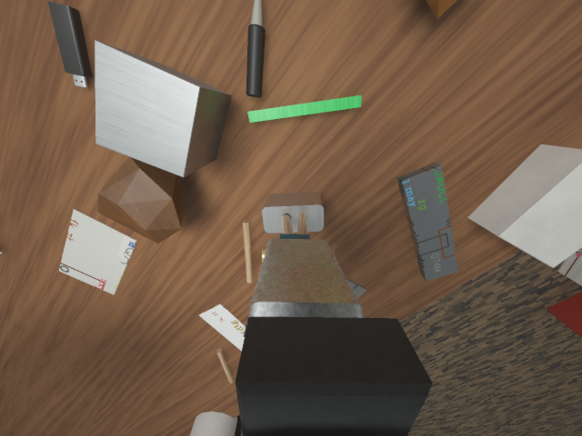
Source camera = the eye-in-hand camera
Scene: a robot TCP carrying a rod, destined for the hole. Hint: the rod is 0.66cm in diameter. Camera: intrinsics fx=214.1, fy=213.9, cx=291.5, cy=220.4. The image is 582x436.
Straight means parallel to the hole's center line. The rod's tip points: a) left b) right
a

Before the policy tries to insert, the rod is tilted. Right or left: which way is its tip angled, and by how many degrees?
Left, 6 degrees

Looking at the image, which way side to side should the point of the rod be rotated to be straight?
Right

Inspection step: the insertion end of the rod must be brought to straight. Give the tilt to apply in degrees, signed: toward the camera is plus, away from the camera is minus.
6°

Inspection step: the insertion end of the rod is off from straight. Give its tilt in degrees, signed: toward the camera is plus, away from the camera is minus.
-6°

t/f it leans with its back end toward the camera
true
